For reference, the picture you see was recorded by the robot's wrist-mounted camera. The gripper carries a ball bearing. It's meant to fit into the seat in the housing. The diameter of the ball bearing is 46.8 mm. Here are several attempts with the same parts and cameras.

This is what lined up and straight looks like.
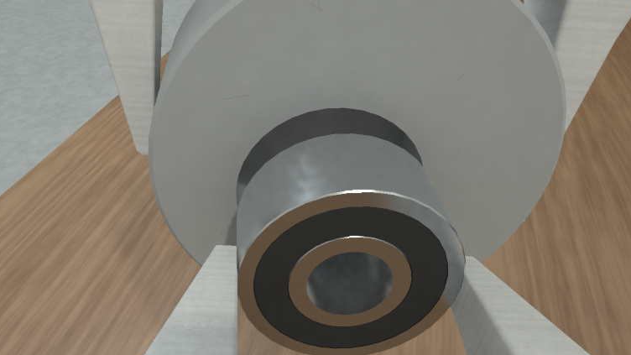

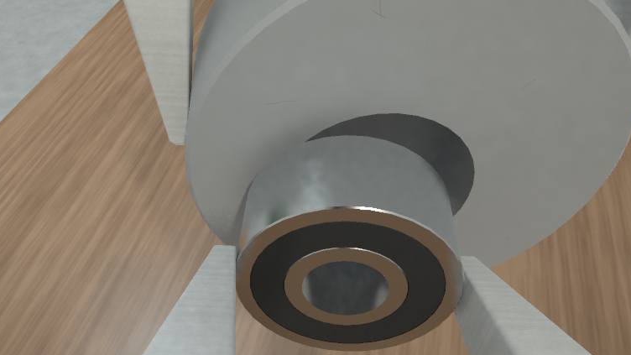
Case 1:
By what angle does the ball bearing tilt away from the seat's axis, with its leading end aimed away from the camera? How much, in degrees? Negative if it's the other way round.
5
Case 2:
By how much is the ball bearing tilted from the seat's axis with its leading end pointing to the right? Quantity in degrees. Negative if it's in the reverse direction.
6
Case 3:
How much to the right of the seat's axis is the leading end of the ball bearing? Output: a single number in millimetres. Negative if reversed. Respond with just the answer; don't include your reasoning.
-7

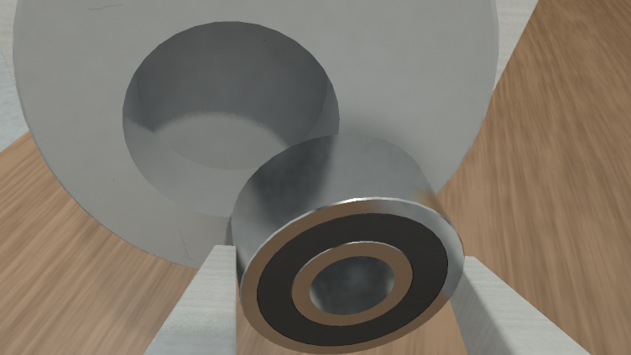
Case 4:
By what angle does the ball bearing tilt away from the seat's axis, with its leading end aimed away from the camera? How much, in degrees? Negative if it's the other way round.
-4
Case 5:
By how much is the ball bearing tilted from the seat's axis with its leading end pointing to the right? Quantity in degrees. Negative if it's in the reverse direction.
-5
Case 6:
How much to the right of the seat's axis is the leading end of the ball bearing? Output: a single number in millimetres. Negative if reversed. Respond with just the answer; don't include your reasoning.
20

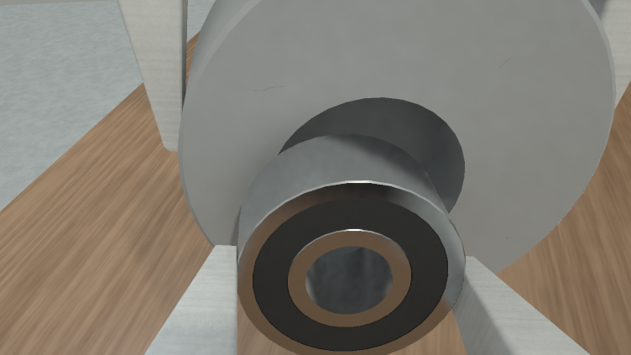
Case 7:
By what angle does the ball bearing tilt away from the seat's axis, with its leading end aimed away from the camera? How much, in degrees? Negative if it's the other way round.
5
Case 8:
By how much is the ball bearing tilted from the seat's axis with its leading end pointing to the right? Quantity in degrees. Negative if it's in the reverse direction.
1
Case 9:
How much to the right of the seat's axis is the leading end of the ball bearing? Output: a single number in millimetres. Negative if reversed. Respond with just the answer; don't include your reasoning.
-9

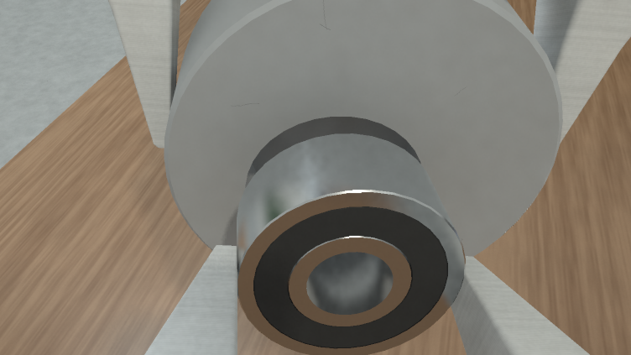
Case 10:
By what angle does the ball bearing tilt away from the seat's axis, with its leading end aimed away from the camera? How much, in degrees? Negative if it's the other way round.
5
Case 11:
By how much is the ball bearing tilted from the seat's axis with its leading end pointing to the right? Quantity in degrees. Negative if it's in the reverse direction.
-4
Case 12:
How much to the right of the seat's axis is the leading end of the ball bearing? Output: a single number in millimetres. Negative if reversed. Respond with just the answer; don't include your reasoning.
0

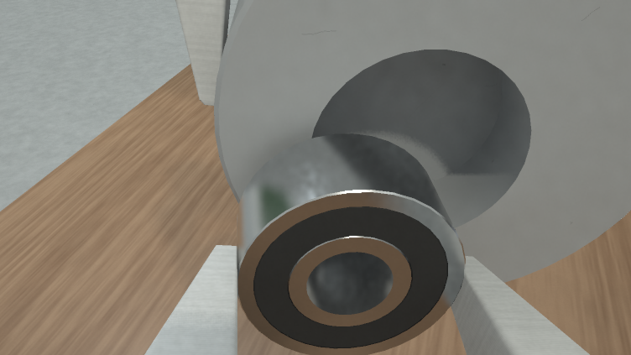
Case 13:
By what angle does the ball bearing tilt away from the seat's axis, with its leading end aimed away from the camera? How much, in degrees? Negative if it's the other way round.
-2
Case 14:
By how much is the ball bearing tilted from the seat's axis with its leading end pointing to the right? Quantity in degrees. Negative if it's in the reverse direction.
-4
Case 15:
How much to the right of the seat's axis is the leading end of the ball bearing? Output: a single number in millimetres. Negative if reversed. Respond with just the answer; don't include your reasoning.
-21

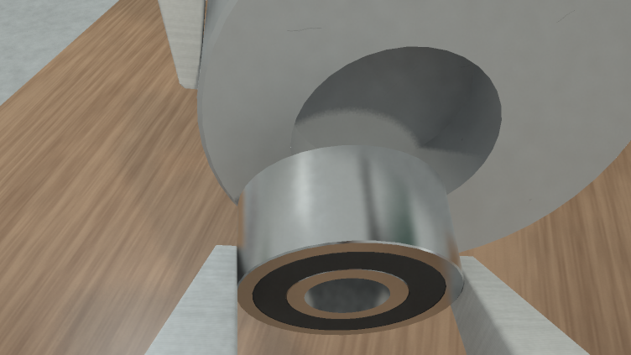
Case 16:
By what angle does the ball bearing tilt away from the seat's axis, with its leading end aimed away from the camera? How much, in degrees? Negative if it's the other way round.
-12
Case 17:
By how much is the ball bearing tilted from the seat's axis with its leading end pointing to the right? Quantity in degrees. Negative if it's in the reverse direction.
5
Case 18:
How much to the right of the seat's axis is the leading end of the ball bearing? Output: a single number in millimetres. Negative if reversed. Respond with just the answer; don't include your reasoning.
-15

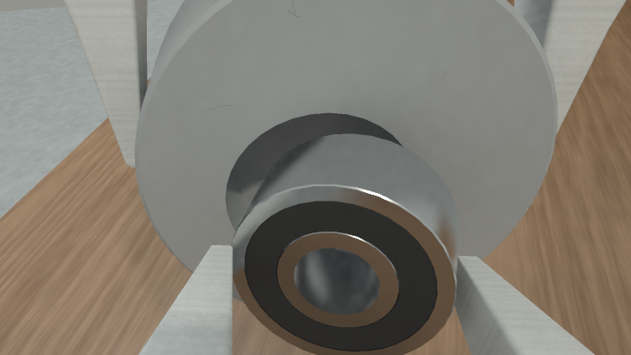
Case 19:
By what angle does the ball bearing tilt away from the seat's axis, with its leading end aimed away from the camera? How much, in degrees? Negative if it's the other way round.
7
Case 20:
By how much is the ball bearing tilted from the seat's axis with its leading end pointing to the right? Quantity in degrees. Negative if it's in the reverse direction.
17
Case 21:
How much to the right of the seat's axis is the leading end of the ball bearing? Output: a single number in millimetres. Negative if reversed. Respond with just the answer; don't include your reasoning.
6
